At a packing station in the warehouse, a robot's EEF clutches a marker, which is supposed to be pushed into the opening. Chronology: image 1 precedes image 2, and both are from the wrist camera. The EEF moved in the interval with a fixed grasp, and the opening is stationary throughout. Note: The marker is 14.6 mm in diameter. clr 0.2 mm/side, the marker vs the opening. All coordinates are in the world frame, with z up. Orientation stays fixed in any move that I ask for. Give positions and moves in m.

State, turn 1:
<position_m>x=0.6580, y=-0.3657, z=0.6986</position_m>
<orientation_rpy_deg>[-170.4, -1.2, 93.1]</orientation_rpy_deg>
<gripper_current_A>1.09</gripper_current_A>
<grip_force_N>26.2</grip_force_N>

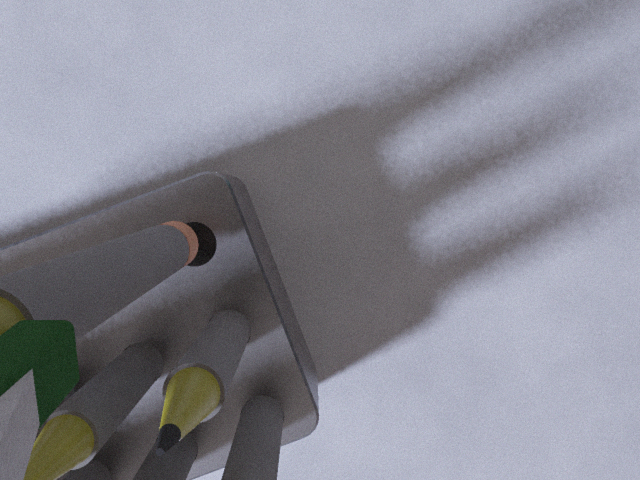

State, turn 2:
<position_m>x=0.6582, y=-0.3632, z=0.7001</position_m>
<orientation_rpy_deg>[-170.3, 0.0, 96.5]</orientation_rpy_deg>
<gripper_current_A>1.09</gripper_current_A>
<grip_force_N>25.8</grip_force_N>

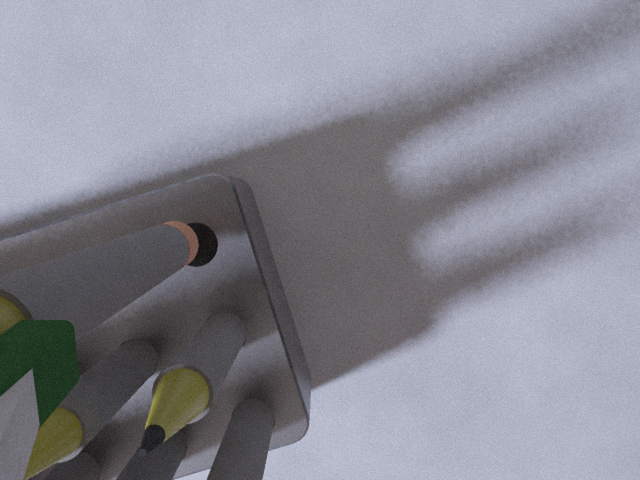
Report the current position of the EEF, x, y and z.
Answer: x=0.6582, y=-0.3632, z=0.7001

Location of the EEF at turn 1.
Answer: x=0.6580, y=-0.3657, z=0.6986

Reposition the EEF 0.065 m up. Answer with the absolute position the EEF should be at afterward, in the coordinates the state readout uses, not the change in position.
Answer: x=0.6582, y=-0.3632, z=0.7651
